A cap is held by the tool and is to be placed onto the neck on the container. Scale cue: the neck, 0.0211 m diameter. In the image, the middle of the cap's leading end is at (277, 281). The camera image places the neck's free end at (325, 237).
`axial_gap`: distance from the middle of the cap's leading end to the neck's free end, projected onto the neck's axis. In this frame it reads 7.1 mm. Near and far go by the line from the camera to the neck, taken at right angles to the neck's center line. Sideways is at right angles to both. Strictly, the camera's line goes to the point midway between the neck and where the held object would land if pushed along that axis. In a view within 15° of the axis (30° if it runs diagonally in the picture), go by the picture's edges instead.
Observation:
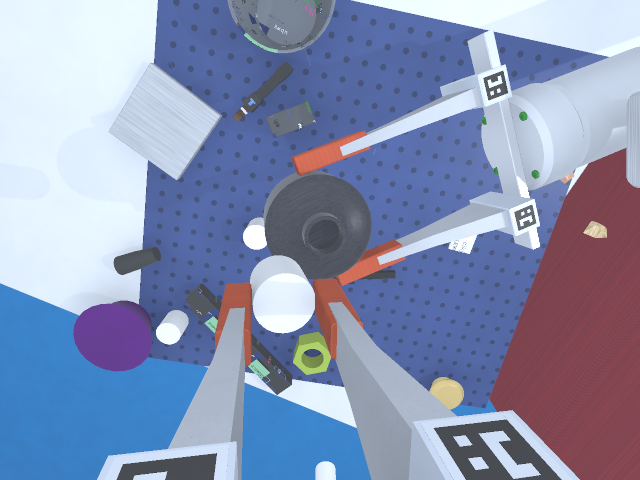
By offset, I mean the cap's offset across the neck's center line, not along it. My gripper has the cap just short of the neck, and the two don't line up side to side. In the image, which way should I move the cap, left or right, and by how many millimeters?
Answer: Right, 29 mm

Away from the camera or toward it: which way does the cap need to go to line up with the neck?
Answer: toward

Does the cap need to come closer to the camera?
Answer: Yes.

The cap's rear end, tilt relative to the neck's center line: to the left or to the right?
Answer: right

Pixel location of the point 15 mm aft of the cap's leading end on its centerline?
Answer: (281, 292)

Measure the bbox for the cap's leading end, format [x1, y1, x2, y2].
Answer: [250, 255, 303, 306]

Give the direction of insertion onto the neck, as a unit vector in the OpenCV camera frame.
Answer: [-0.16, -0.21, 0.96]

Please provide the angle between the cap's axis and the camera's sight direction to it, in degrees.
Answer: 19.8

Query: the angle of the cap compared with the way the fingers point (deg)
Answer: 3.4

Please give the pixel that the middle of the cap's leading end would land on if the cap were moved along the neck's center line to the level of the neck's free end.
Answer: (276, 276)

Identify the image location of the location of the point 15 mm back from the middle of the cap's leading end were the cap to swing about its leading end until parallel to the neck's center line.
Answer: (279, 293)
